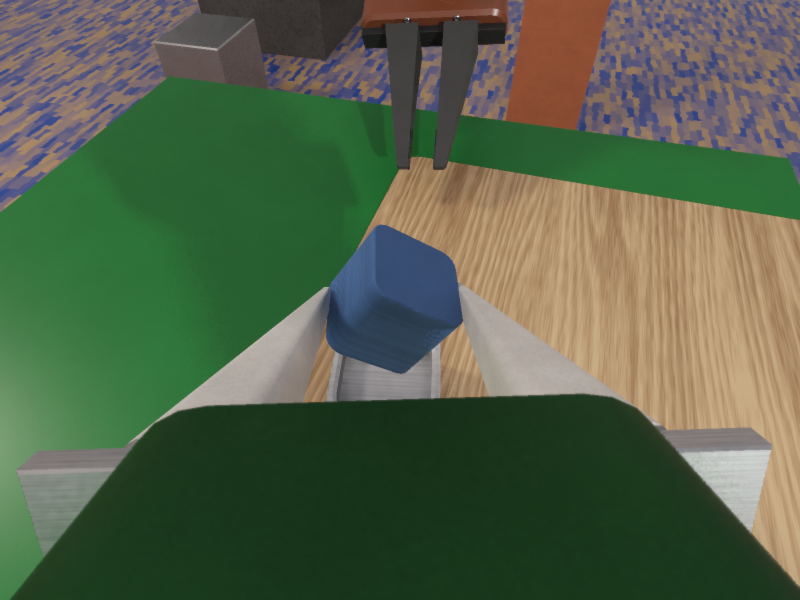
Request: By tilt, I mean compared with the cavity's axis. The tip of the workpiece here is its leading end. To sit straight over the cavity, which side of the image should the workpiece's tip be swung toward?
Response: Right
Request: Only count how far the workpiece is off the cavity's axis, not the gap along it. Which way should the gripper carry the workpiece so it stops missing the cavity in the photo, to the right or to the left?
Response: It should carry it to the right.
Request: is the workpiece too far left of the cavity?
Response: yes
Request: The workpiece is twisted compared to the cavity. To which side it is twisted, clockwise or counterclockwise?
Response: Counterclockwise
